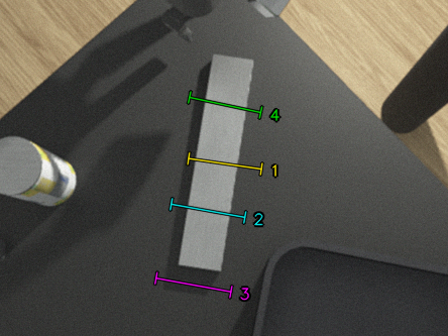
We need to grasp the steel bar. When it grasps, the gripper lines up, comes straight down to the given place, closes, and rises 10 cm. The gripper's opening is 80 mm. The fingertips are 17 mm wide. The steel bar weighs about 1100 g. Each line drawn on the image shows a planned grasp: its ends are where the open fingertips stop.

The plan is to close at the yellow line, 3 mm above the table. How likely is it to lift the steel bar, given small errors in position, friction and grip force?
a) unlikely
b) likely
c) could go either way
b
